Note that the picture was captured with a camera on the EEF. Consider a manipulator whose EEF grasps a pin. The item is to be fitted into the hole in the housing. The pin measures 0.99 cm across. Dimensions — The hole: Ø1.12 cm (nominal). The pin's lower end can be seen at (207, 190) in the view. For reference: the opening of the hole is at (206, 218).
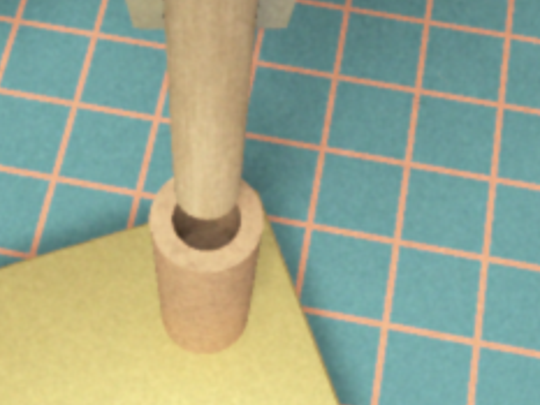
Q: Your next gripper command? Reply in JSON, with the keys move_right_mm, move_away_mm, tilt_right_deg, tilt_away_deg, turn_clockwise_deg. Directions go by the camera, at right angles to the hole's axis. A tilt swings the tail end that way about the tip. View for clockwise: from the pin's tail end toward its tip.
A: {"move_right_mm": 0.0, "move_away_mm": 0.0, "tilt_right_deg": 0, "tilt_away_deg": 0, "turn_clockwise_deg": 0}
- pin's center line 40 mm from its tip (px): (209, 41)
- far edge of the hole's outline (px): (207, 187)
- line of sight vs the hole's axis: 23 degrees
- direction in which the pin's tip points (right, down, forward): [0.00, 0.36, 0.93]
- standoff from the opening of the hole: 11 mm
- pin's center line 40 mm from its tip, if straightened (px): (209, 41)
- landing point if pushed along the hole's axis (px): (206, 218)
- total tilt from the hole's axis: 0 degrees
